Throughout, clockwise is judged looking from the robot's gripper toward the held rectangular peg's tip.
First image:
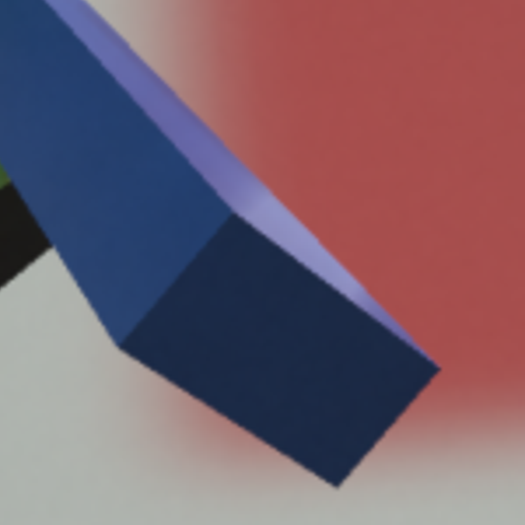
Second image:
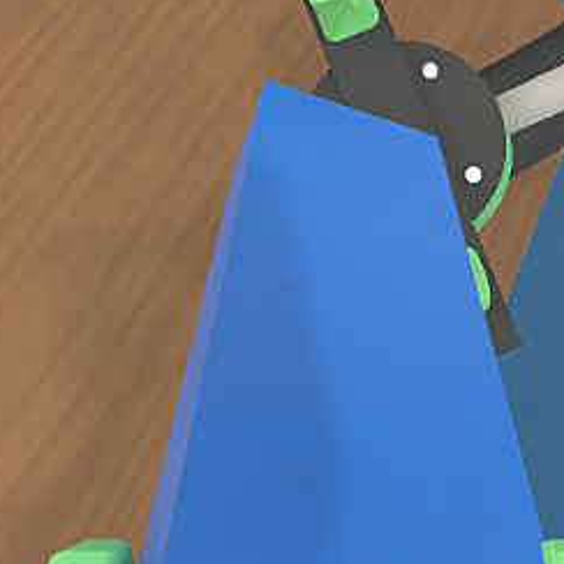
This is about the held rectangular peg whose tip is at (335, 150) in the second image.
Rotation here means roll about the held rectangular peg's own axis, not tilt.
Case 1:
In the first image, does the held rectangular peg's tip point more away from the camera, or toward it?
toward
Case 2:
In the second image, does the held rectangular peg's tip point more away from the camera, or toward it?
away
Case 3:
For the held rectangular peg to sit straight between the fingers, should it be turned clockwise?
no
